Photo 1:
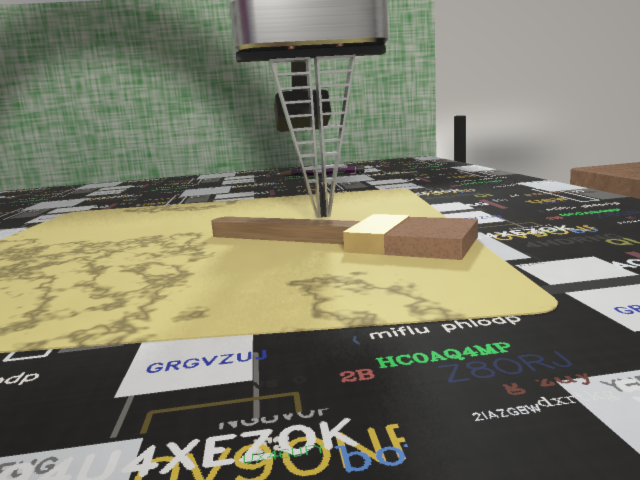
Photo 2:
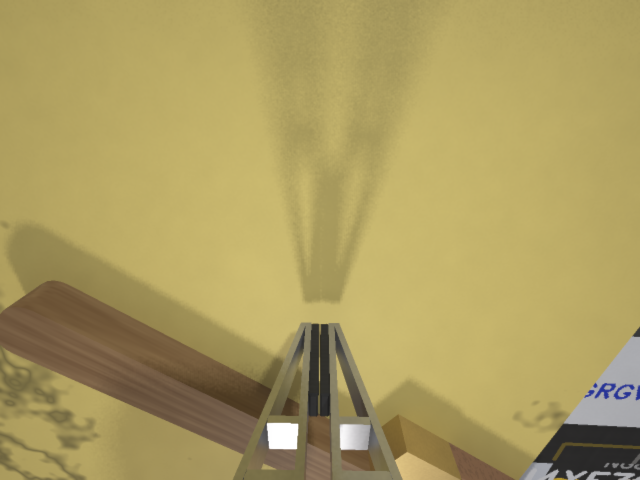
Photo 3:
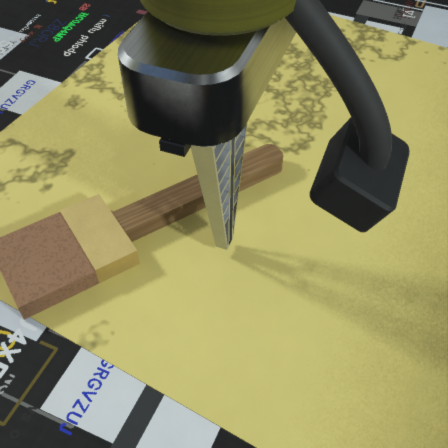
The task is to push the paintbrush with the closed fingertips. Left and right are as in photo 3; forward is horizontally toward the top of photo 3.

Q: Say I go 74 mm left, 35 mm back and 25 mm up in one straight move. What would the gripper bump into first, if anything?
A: Nothing
